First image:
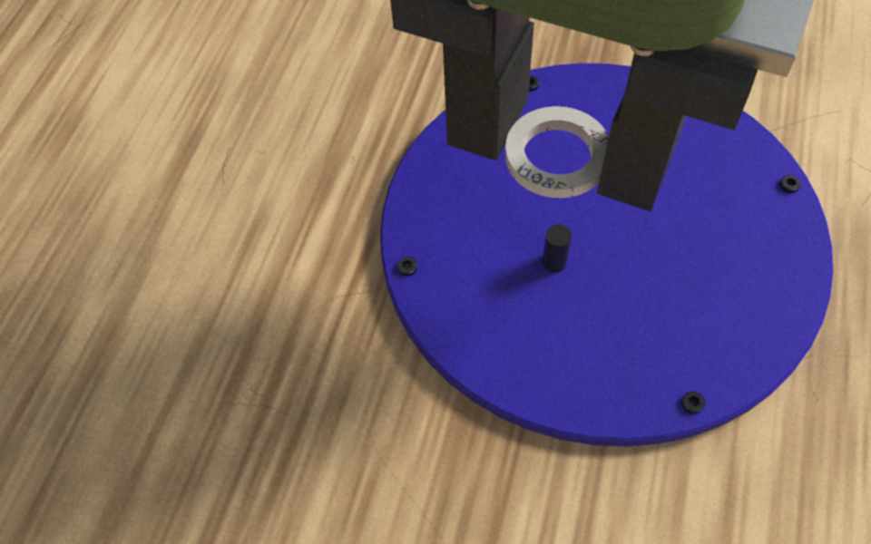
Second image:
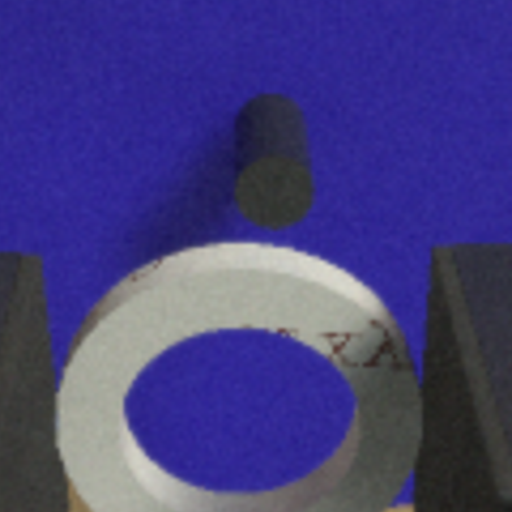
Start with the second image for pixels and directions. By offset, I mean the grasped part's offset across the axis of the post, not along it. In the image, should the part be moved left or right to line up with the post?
Right
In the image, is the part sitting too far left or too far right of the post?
Left
